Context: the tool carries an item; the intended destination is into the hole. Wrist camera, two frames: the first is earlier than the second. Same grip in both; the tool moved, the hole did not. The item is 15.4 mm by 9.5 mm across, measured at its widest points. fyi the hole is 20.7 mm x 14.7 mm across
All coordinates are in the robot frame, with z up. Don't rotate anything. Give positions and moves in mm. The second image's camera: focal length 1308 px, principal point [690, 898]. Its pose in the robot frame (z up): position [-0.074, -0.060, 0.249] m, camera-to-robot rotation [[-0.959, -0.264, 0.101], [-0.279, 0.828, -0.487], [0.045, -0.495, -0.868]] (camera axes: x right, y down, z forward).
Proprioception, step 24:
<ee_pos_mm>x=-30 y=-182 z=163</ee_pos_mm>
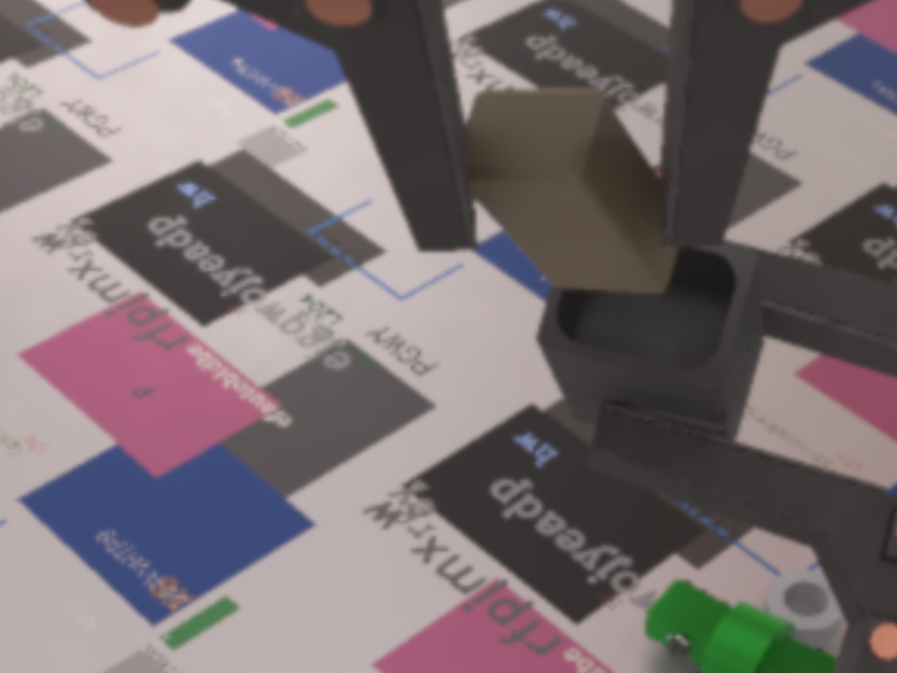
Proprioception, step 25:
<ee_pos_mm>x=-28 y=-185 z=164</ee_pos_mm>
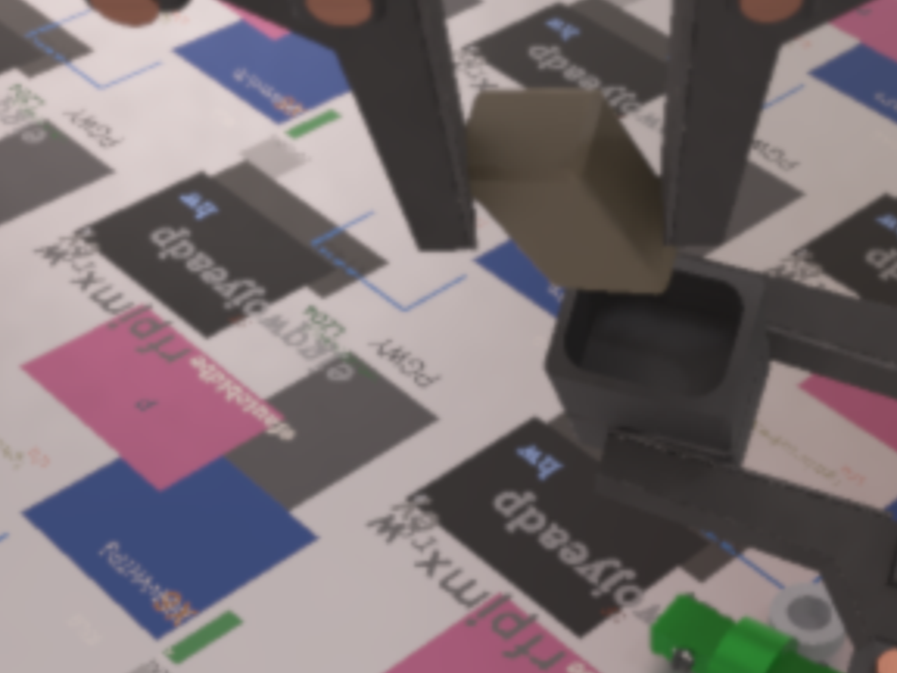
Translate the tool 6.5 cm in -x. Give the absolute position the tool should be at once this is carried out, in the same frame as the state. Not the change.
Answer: x=-93 y=-185 z=164
